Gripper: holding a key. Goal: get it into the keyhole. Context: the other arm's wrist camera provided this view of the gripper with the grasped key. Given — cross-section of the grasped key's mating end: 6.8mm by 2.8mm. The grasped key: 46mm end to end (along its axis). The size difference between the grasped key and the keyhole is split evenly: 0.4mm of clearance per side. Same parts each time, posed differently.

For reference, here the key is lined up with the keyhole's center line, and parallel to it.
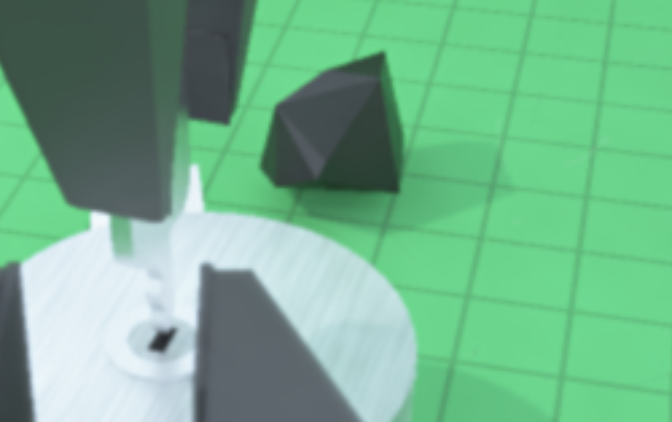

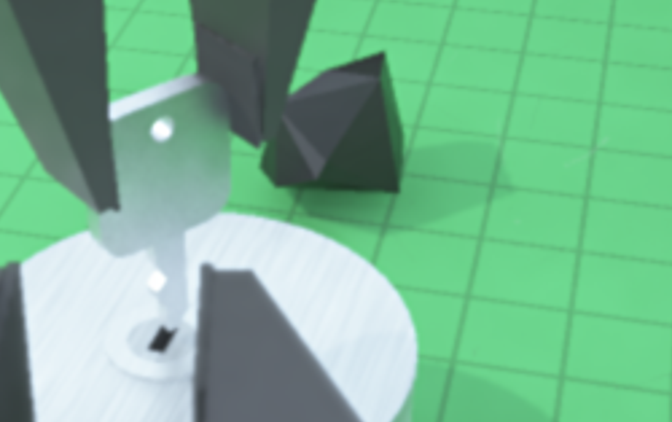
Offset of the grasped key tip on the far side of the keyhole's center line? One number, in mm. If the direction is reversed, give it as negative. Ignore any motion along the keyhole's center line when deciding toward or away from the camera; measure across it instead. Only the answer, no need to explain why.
0.3
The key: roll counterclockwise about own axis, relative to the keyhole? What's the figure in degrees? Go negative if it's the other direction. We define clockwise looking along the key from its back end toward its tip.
-34
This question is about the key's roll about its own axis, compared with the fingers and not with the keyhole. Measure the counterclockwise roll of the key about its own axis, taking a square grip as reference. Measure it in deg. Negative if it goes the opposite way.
0
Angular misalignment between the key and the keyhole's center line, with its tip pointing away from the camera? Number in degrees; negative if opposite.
0
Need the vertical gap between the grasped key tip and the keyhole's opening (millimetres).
2.9

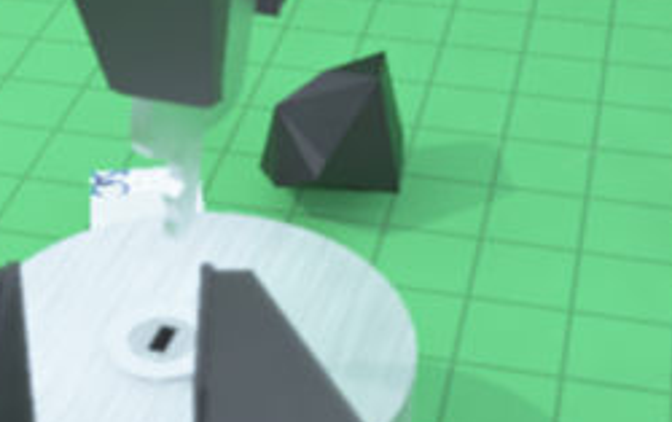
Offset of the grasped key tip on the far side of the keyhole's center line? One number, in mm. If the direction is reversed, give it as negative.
-1.5
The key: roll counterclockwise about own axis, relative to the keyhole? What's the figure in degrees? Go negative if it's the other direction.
-14
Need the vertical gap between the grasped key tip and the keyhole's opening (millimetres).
23.1

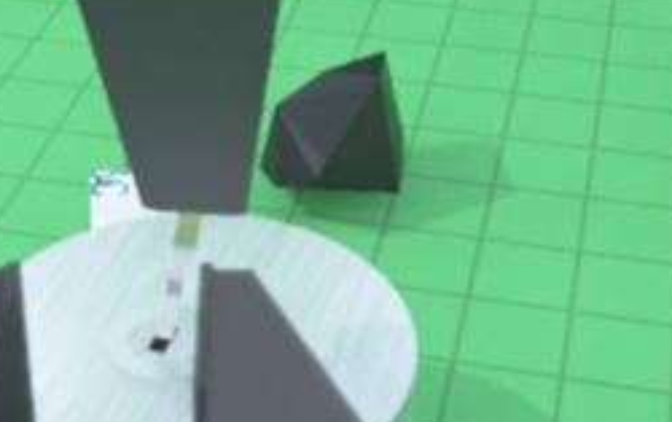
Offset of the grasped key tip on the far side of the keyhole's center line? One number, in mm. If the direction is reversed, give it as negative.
-4.3
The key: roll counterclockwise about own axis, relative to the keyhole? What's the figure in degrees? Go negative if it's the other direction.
16
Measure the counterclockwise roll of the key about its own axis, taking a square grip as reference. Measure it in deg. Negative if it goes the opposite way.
2
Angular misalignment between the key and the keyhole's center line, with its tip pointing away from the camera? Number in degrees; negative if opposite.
-7
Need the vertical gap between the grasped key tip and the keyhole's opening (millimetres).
4.5

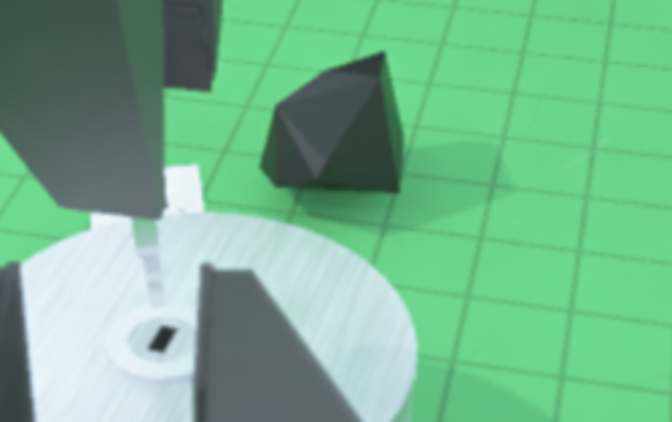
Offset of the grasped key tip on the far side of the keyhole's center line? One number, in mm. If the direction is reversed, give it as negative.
-1.8
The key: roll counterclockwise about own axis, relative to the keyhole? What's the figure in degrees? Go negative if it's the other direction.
25
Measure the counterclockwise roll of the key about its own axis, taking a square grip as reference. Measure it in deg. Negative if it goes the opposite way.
21
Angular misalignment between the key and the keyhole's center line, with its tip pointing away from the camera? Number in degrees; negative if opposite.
6
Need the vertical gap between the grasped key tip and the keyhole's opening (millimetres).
9.6
